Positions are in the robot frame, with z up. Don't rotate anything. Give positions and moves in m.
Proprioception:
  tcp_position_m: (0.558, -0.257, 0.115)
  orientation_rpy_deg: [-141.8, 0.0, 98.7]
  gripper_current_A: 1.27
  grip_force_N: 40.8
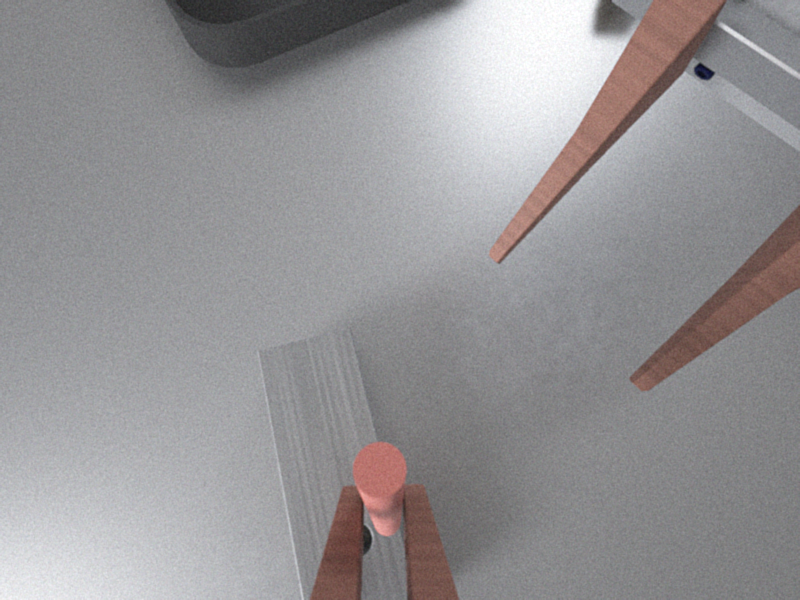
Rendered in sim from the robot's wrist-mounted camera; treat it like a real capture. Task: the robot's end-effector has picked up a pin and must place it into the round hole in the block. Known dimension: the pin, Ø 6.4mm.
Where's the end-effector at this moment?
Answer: (0.558, -0.257, 0.115)
